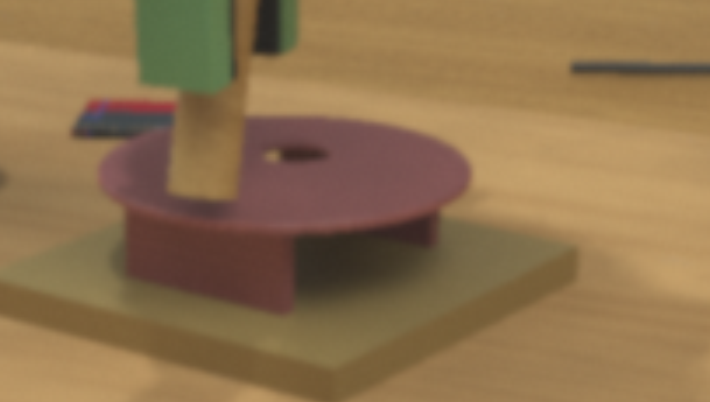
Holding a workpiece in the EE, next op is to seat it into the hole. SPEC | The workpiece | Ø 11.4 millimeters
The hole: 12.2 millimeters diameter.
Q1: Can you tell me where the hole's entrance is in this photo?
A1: (296, 150)

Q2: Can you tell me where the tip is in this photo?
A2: (202, 195)

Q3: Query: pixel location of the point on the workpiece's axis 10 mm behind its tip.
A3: (208, 134)

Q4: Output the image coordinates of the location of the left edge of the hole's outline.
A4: (262, 150)

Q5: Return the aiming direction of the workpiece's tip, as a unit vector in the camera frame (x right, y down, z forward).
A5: [-0.11, 0.98, 0.16]

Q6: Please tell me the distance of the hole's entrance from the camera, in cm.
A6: 47.5 cm

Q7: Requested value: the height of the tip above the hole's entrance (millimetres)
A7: 3.0

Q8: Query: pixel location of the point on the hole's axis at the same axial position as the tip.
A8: (296, 133)

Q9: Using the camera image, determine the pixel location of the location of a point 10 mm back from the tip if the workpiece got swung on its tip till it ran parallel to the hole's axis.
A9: (201, 136)

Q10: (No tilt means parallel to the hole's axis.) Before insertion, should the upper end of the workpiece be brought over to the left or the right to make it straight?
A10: left

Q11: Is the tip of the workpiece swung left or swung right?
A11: It's swung left.

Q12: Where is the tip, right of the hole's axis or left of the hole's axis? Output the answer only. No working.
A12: Left

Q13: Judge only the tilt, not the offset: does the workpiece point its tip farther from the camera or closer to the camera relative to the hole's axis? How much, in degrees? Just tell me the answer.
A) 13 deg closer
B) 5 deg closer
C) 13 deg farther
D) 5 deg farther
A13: A

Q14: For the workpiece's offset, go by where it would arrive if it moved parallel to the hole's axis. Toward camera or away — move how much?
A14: 35.7 mm away from the camera.

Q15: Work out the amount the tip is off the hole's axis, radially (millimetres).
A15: 39.2
